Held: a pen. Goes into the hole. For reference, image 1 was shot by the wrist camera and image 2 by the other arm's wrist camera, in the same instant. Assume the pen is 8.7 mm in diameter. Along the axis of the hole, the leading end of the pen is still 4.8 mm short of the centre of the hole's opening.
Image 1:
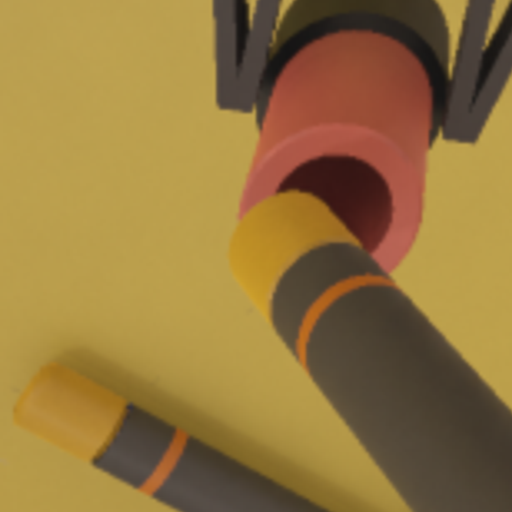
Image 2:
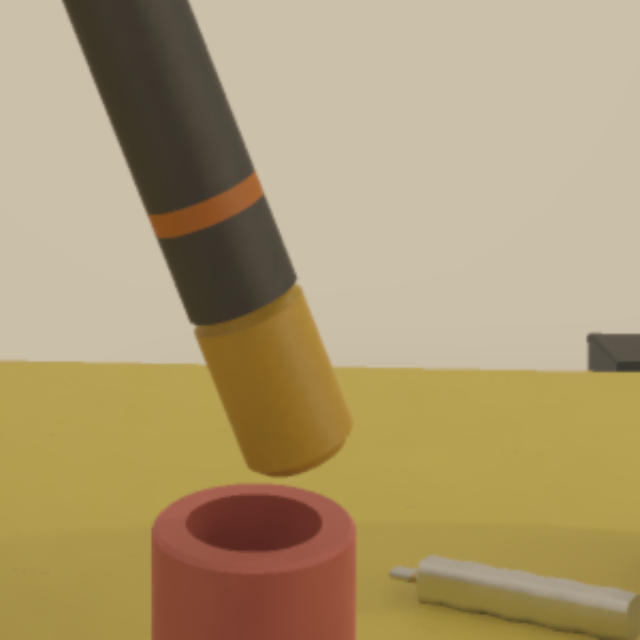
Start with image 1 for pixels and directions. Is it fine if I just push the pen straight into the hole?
Not yet. Tilt the pen's rear end 21° left, pivoting on its leading end. Move the pen 3.8 mm right and 1.0 mm towards the camera. Then guide it straight in.
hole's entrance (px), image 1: [331, 212]
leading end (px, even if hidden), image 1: [278, 239]
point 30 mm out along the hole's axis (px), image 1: [304, 357]
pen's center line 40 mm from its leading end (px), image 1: [449, 444]
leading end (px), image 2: [304, 453]
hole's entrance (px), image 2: [254, 521]
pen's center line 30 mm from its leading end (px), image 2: [159, 86]
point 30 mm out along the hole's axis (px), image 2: [255, 123]
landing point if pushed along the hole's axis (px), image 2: [304, 515]
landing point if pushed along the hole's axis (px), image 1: [283, 218]
